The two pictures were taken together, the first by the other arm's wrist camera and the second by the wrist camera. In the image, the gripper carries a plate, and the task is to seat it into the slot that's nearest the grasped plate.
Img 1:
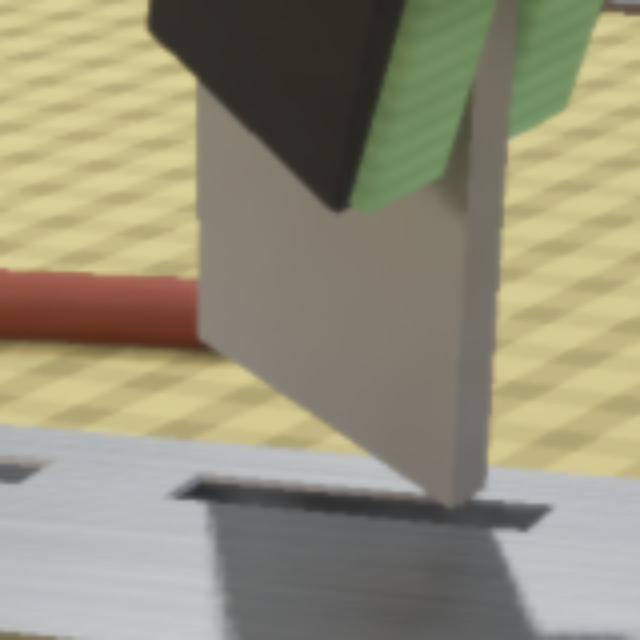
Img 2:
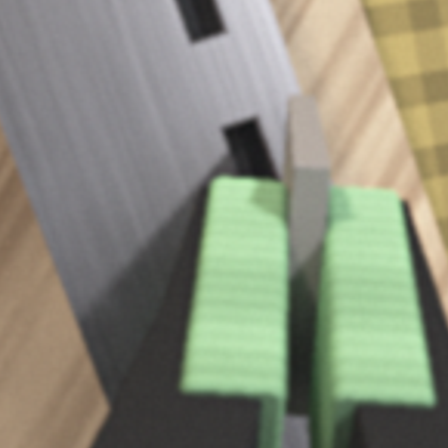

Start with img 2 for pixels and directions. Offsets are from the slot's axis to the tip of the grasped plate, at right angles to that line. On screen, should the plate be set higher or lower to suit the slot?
lower

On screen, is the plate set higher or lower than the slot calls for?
higher

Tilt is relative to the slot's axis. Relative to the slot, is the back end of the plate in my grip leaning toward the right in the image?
No

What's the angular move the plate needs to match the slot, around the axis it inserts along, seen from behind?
22 degrees counterclockwise

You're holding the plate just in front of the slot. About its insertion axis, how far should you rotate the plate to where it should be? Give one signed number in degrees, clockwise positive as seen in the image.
-22°

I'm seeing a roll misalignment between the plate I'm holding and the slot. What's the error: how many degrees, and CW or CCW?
22° CW

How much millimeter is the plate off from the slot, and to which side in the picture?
2 mm to the right

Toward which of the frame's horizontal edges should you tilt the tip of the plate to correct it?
Toward the bottom edge

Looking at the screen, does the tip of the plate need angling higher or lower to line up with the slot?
Lower
